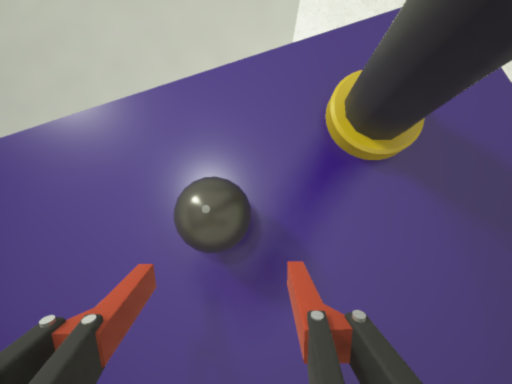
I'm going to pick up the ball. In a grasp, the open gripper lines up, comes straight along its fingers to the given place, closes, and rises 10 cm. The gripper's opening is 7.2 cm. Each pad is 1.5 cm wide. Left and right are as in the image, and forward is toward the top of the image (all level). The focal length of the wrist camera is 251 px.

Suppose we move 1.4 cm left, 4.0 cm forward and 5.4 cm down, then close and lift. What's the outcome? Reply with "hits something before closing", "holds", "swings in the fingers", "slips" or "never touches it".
holds

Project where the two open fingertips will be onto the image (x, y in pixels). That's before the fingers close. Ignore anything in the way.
(168, 214) and (260, 212)
